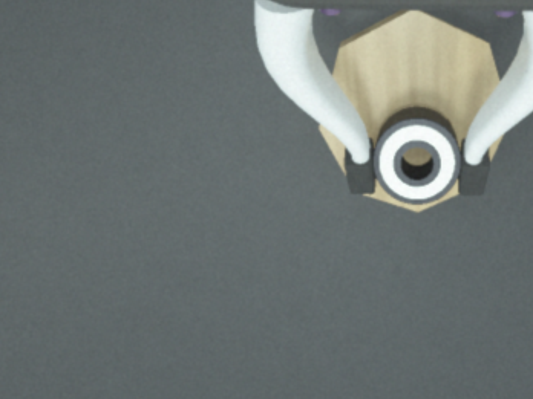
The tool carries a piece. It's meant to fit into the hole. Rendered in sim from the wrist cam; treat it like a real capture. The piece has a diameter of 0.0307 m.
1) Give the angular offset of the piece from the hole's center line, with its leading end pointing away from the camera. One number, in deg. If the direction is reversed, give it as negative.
2
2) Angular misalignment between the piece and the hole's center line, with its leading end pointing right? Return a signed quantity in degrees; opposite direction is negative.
6
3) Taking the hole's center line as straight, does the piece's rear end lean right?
no
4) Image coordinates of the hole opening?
(416, 146)
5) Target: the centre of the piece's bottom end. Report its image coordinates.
(417, 149)
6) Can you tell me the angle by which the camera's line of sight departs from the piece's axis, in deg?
18°
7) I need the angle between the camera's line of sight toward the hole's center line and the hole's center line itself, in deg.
19°
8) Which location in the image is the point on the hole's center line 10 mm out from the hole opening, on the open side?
(418, 155)
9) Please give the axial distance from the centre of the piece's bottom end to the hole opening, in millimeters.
4 mm
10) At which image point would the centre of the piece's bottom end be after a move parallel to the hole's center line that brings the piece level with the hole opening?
(416, 146)
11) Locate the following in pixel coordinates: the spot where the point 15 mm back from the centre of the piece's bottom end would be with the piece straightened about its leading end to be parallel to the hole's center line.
(421, 164)
